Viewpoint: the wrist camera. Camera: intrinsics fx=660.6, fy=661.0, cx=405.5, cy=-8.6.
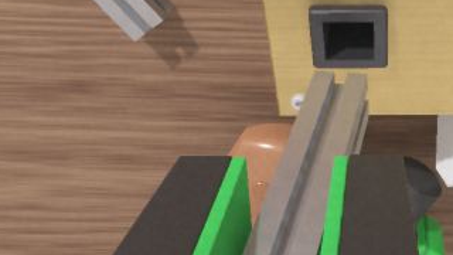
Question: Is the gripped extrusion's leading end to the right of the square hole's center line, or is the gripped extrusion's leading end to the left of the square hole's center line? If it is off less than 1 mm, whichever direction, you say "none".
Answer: none
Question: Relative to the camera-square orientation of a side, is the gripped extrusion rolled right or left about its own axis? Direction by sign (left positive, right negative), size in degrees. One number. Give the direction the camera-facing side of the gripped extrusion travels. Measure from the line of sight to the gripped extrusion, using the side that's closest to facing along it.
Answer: +17
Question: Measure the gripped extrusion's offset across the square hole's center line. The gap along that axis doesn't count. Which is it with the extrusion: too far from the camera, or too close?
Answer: Too far from the camera, 2 mm.
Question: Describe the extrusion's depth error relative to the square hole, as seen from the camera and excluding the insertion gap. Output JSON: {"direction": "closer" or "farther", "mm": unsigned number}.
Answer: {"direction": "farther", "mm": 2}
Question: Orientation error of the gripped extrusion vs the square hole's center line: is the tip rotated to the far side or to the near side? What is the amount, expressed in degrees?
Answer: far side, 6 degrees
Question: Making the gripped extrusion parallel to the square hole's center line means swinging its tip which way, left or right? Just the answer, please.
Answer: left
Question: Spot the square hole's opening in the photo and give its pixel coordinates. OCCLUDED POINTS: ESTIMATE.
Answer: (349, 41)
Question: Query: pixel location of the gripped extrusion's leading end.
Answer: (342, 93)
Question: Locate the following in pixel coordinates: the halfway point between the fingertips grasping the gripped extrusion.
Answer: (294, 216)
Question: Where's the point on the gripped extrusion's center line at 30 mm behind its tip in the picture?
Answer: (303, 215)
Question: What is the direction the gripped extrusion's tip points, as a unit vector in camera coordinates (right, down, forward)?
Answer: [0.12, -0.49, 0.86]
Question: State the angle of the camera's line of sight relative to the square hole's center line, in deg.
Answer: 41 degrees
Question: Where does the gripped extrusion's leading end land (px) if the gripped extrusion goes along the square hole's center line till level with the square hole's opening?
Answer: (345, 49)
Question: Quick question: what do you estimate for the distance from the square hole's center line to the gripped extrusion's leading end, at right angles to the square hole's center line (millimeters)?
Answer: 2 mm
